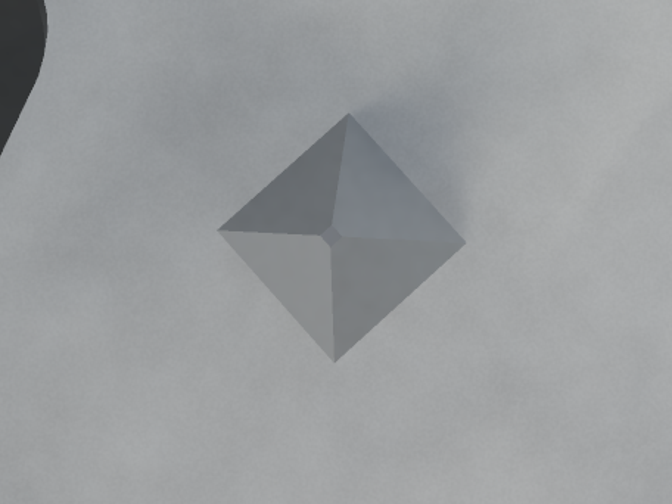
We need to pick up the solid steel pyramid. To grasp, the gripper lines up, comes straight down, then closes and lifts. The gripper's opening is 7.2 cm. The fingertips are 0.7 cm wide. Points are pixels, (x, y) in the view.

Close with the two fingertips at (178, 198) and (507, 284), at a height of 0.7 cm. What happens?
It slips out of the fingers as they lift.
